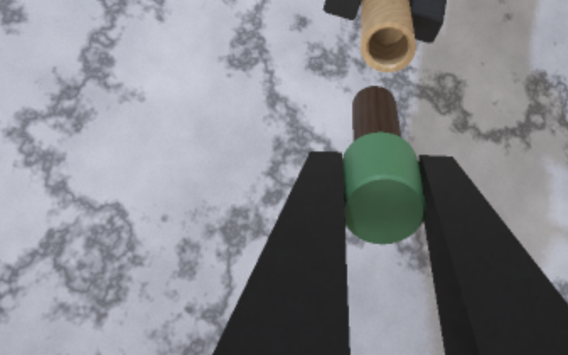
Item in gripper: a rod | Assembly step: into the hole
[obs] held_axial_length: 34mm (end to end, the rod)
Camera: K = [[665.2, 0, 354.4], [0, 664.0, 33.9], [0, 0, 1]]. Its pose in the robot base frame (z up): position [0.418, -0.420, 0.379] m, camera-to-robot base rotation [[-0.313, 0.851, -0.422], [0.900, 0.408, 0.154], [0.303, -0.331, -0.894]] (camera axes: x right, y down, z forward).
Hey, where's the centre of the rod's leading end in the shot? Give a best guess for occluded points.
[374, 105]
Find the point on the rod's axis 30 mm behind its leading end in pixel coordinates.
[382, 195]
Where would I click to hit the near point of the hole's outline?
[387, 29]
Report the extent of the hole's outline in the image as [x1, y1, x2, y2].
[368, 29, 408, 65]
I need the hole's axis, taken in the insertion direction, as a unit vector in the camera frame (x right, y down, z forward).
[0.02, -0.39, 0.92]
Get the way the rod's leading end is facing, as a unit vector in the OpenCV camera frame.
[-0.02, -0.38, 0.93]
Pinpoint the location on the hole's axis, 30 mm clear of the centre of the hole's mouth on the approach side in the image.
[392, 109]
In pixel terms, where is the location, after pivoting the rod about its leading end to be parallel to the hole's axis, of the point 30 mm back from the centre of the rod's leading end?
[375, 198]
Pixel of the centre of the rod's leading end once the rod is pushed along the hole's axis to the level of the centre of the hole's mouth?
[373, 47]
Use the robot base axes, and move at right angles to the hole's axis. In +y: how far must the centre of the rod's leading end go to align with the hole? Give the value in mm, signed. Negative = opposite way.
3.3
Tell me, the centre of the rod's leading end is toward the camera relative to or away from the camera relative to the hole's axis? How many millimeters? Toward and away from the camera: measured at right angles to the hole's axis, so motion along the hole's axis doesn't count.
Toward, 0.3 mm
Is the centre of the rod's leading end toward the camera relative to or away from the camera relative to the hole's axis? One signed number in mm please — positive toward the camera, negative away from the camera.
0.3
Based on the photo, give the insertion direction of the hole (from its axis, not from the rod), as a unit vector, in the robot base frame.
[-0.73, 0.00, -0.69]
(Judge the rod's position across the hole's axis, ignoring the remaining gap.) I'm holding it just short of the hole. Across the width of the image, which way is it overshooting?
To the left.
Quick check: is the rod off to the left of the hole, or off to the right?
It's off to the left.
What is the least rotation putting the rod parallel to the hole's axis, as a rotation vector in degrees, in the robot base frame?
[1, 2, -1]
